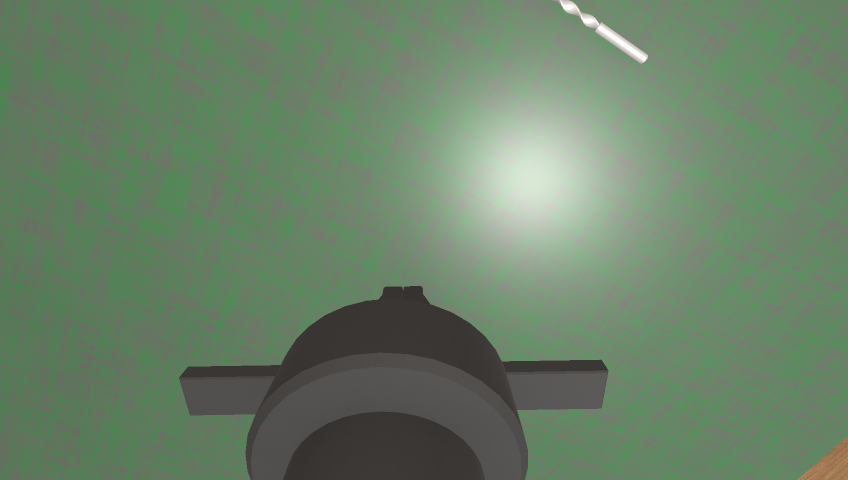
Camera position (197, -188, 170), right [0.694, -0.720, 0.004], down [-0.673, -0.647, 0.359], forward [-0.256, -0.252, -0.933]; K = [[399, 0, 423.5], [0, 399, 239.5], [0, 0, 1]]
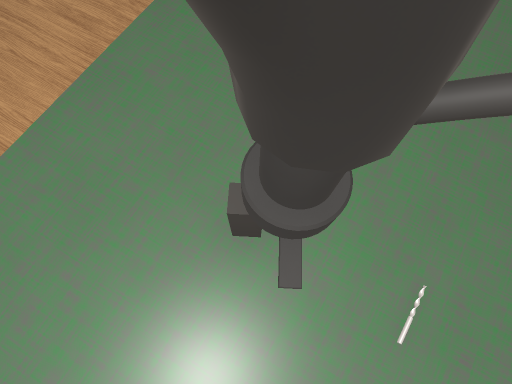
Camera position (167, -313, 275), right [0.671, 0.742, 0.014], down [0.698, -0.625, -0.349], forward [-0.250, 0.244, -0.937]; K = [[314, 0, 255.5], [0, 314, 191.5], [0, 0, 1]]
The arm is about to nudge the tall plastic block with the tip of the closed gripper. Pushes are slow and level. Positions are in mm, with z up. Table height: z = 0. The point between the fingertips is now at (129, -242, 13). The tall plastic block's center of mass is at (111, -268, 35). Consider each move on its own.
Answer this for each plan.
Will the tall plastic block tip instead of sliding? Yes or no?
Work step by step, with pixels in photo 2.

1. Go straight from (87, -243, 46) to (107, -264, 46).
Center of mass: (246, 213)
Path: (249, 167) to (247, 200)
The push is 46 mm up, and the edge of the base is 11 mm past the center of mass.
Tipping takes table friction over about 0.2, and most tables have more.
Answer: Yes

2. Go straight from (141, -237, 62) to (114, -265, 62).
Center of mass: (246, 213)
Path: (307, 203) to (251, 202)
The push is 62 mm up, and the edge of the base is 13 mm past the center of mass.
Tipping takes table friction over about 0.2, and most tables have more.
Answer: Yes
